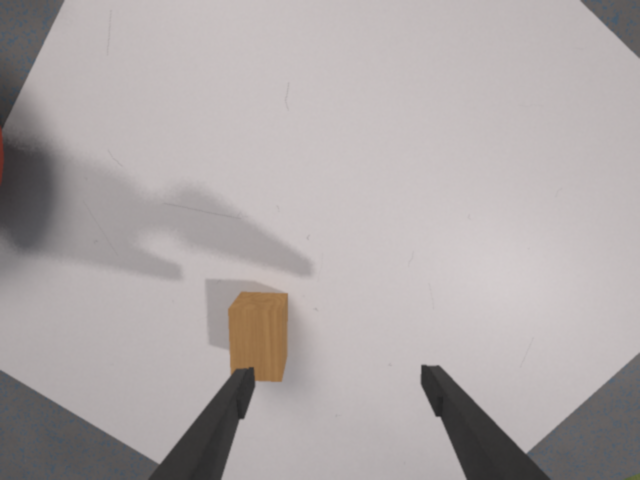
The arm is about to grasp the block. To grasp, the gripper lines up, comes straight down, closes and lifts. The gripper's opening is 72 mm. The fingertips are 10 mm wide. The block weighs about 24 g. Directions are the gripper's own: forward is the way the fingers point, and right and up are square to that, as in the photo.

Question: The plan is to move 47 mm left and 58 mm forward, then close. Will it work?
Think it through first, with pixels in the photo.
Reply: Open fingertips: [204, 316] and [316, 314]
Their height above the table: 12 mm
Way in: clear.
The fingers overlap it by 15 mm from their tips.
Width at the pads: 31 mm
Once gripped, the pads press on it head-on.
Weight: about 24 g
Center of mass: [260, 334], 12 mm horizontally from the middle of where it's gripped
The pads can hold that.
Answer: Yes.
